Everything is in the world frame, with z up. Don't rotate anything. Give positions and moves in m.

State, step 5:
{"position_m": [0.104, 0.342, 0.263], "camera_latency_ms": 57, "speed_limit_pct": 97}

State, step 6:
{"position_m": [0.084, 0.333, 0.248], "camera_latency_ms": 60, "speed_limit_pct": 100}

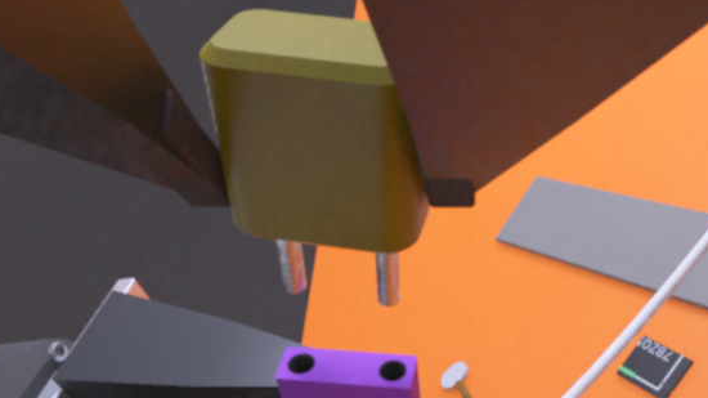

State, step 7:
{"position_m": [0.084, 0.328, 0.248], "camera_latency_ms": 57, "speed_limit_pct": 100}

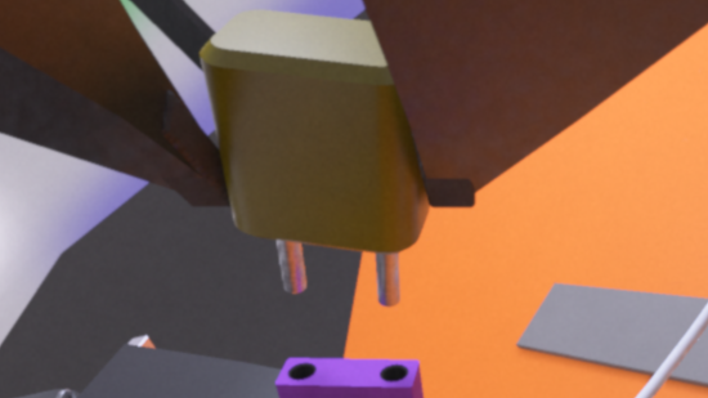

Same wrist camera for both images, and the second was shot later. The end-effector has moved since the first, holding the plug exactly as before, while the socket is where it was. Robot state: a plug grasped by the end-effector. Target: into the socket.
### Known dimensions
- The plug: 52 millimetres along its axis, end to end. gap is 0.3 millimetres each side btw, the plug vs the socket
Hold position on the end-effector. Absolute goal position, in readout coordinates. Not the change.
[0.084, 0.328, 0.248]

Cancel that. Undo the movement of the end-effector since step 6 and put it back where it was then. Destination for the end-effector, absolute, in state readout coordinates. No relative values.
[0.084, 0.333, 0.248]
